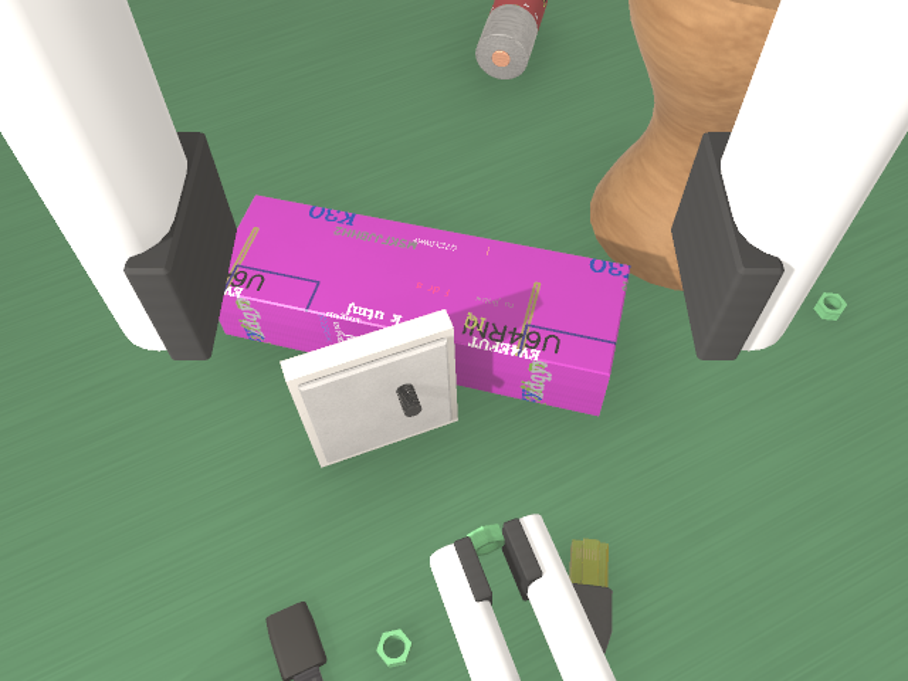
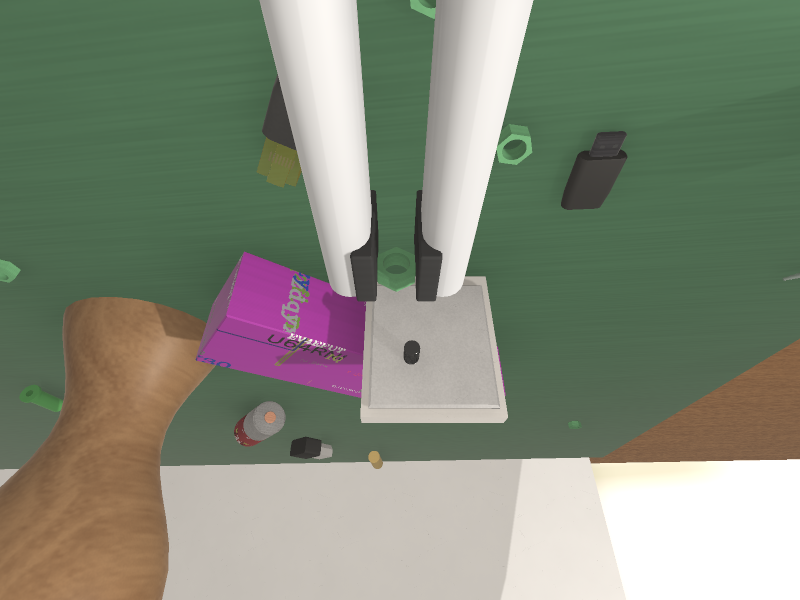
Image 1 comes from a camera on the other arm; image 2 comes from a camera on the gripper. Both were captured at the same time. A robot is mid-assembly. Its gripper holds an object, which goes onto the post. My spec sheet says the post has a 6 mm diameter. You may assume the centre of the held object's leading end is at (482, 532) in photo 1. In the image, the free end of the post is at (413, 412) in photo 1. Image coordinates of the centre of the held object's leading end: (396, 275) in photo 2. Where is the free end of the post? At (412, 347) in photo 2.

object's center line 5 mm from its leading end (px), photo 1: (488, 548)
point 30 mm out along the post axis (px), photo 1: (446, 496)
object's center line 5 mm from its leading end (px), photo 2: (396, 263)
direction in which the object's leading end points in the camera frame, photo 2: [-0.01, 0.56, 0.83]
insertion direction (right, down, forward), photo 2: [0.00, 0.56, 0.83]
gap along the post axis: 44.1 mm
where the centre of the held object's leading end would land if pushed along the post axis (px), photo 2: (395, 348)
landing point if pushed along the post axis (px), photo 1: (431, 405)
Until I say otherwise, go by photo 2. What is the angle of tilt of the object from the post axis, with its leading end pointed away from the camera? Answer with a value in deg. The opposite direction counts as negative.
-0.3
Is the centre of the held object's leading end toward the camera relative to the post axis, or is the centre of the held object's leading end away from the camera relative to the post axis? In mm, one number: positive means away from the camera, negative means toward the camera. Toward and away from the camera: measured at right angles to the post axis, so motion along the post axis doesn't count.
-0.8
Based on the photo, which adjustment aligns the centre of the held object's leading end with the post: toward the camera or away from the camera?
away
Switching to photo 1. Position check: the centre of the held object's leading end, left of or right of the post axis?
right
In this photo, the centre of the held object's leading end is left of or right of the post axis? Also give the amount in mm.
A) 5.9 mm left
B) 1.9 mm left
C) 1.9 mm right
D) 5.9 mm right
D
